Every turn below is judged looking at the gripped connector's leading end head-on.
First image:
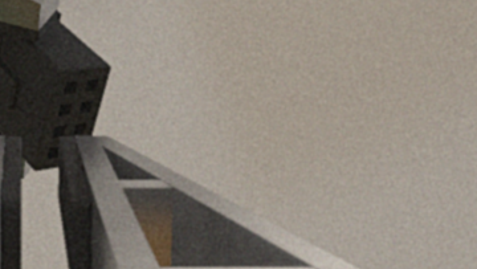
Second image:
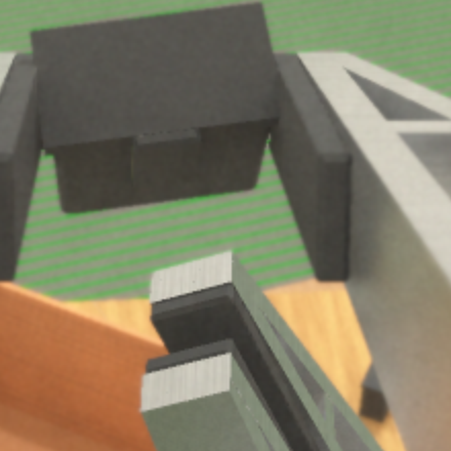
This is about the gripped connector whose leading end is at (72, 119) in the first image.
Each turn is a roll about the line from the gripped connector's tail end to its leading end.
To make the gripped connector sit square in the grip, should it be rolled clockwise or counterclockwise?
counterclockwise
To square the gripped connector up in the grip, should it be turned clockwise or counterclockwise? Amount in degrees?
8.0 deg counterclockwise
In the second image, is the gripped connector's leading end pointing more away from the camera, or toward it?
away
